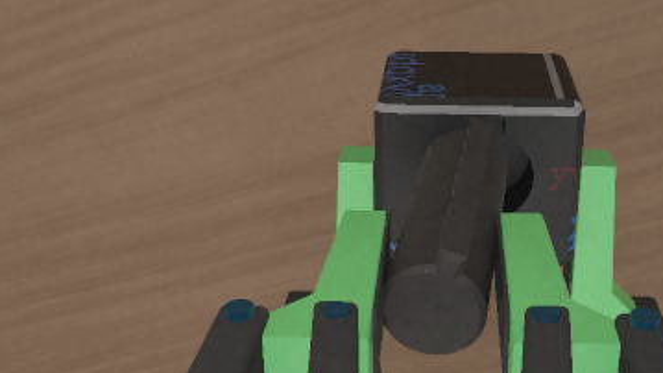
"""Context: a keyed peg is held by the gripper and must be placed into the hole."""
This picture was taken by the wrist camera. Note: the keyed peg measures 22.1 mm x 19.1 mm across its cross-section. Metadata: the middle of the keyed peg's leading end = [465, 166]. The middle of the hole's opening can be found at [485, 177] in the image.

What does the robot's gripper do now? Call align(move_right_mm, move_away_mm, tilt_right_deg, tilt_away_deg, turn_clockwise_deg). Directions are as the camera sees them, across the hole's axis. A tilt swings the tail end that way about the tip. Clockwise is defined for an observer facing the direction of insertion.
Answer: align(4.4, 3.7, 7, -4, -16)
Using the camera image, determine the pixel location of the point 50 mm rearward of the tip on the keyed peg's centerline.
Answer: [438, 285]
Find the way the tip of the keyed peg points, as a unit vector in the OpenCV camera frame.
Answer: [0.13, -0.49, 0.86]
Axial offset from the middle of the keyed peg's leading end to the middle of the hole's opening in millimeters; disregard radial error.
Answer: 1.8 mm
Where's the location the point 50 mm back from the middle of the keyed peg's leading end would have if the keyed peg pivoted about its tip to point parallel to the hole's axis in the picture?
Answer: [468, 269]
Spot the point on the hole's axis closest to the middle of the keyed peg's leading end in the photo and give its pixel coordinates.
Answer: [486, 180]
